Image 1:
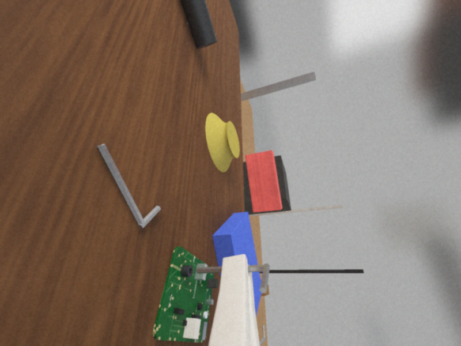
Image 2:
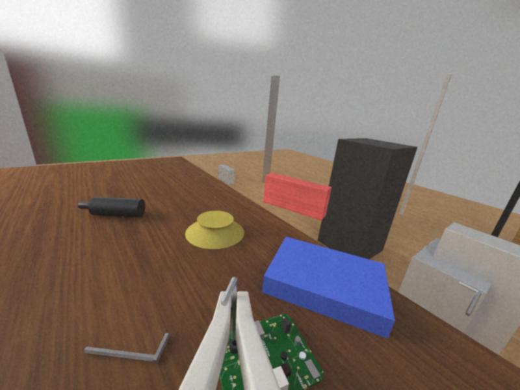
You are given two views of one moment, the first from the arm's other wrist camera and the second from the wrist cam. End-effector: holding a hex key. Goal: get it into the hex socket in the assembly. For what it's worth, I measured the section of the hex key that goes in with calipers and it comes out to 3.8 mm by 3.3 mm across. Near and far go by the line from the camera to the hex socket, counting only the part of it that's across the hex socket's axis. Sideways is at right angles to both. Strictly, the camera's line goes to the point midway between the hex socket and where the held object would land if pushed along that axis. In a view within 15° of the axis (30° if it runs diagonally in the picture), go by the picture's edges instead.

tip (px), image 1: [197, 270]
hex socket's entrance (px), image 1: [190, 271]
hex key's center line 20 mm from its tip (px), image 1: [225, 269]
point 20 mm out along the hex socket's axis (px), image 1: [217, 271]
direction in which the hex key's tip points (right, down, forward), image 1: [-0.93, 0.19, 0.33]
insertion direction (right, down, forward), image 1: [-0.94, 0.16, 0.32]
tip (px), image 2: [233, 337]
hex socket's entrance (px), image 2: [234, 342]
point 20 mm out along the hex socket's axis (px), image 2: [236, 321]
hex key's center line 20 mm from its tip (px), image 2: [233, 314]
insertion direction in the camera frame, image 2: [-0.08, 0.93, 0.37]
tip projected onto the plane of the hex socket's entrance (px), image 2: [233, 343]
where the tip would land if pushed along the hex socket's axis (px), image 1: [189, 270]

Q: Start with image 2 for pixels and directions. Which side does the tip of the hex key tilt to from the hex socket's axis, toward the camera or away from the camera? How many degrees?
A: toward, 0.3°

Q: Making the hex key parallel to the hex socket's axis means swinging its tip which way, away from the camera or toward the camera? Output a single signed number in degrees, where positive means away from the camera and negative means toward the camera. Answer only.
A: 0.3

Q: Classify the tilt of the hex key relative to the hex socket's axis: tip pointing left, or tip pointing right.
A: right

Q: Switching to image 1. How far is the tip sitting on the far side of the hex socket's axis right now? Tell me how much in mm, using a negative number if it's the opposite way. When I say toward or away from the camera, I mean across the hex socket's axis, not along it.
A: -1.1

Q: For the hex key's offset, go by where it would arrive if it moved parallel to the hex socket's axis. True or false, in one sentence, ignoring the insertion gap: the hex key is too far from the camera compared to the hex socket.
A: False, it is not too far from the camera.
